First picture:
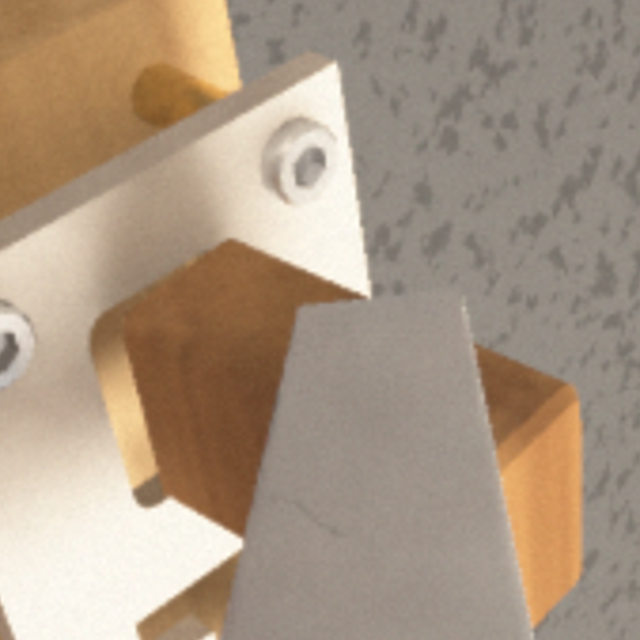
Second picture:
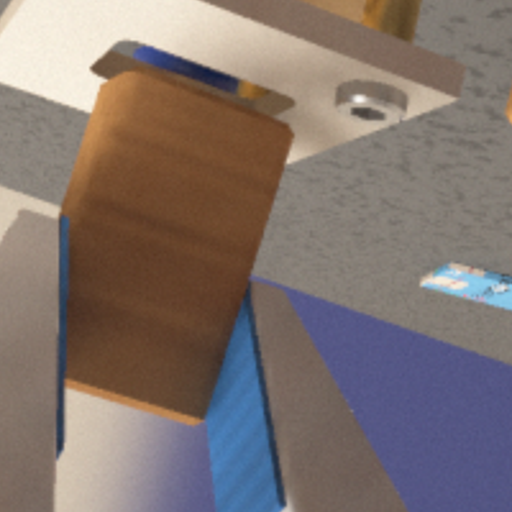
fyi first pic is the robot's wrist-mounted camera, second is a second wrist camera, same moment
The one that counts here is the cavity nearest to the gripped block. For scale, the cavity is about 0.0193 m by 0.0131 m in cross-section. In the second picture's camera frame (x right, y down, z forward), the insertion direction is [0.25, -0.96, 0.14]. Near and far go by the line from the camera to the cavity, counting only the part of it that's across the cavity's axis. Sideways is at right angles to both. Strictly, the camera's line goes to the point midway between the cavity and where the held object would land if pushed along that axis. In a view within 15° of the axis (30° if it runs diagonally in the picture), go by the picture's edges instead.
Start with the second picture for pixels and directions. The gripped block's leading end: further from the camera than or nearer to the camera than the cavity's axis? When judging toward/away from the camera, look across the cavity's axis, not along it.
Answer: further

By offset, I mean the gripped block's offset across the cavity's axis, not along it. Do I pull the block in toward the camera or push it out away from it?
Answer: Pull it in toward the camera, 1.3 mm.
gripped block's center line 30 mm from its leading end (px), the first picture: (513, 529)

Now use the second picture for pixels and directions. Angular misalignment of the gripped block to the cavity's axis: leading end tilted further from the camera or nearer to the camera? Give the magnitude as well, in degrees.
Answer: nearer, 6 deg

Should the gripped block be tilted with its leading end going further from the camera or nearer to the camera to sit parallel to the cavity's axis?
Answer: further
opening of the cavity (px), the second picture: (190, 86)
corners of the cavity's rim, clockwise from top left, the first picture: (82, 325), (223, 239), (265, 433), (139, 518)
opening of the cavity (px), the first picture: (180, 383)
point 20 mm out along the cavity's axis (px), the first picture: (355, 499)
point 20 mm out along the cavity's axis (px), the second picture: (142, 274)
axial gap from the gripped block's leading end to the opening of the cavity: 1.0 mm
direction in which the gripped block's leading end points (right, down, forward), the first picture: [-0.75, -0.39, 0.54]

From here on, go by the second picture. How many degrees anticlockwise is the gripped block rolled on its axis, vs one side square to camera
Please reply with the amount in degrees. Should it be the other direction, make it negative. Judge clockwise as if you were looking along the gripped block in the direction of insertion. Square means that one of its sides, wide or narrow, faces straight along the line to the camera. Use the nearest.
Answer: -17
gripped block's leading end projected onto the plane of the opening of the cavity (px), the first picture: (186, 362)

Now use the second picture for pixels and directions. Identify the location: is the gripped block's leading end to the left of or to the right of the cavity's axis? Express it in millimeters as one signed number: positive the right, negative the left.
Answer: 1.1

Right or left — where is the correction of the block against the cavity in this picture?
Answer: Left
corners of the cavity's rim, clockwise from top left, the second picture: (84, 71), (123, 35), (304, 101), (247, 129)
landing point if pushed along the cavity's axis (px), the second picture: (200, 93)
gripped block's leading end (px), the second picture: (197, 101)
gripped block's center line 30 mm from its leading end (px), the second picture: (109, 380)
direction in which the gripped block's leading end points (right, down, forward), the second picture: [0.30, -0.95, 0.03]
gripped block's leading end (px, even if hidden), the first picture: (193, 367)
